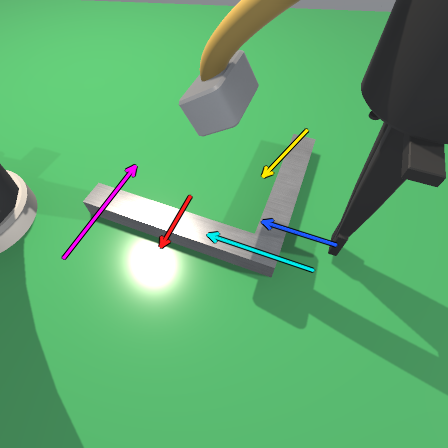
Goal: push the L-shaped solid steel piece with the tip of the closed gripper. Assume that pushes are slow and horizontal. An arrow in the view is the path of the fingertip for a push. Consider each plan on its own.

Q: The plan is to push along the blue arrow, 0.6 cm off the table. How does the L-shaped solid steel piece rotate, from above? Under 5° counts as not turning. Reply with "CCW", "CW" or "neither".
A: neither

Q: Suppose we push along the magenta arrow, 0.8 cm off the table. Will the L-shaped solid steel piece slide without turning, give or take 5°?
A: No

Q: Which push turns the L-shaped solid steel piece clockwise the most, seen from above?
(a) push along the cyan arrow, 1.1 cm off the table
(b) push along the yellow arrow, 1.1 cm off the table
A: (a)
